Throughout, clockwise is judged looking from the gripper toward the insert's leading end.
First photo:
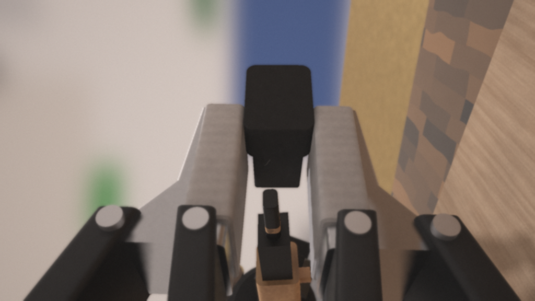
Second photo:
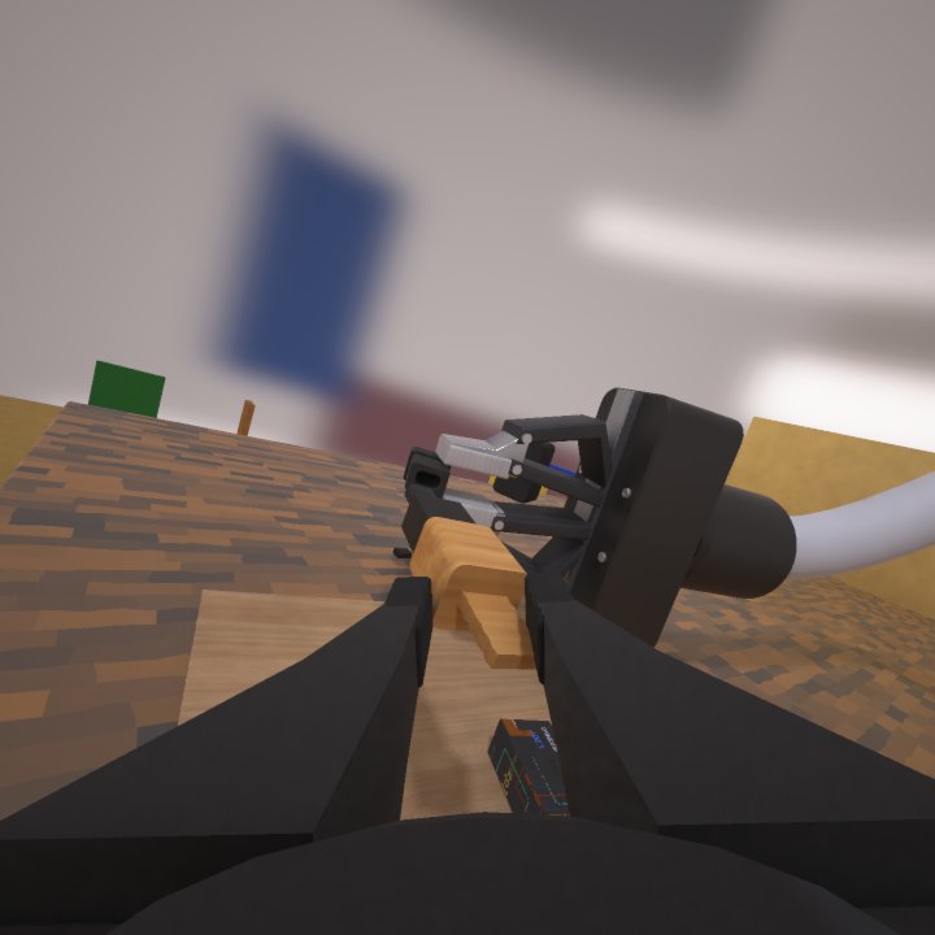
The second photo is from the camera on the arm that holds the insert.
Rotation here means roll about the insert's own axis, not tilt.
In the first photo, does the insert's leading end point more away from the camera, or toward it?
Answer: toward
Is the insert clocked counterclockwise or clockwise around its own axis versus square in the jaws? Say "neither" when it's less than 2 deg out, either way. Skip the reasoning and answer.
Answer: clockwise
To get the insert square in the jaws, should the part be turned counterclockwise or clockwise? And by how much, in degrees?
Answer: counterclockwise, 24.0 deg
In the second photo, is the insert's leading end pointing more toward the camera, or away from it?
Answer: away
